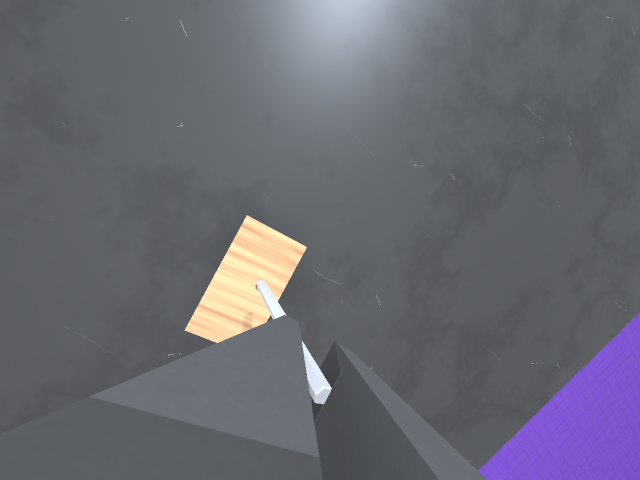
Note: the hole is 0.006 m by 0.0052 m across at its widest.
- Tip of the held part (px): (260, 284)
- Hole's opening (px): (260, 287)
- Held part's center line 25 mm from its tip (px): (272, 303)
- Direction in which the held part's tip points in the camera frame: [-0.40, -0.20, 0.89]
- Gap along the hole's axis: 17.5 mm
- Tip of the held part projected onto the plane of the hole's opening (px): (261, 276)
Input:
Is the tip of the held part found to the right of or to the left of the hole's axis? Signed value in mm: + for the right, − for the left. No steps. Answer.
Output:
1.0
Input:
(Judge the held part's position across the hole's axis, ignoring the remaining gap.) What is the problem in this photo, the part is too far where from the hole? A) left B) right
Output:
B
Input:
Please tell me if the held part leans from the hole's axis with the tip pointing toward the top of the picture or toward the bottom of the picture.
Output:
Up
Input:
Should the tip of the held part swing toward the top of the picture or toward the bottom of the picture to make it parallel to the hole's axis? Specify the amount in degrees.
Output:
Down, 6°
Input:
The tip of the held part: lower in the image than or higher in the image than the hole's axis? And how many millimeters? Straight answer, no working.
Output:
Higher, 6.8 mm
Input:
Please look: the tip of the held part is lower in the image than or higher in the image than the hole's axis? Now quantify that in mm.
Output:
Higher, 6.8 mm
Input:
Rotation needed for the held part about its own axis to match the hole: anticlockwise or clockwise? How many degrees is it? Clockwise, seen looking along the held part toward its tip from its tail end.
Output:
Can't tell exactly from this view: probably between 24° clockwise and 4° anticlockwise. I'd look again from closer, or from another side.
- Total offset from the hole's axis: 6.9 mm
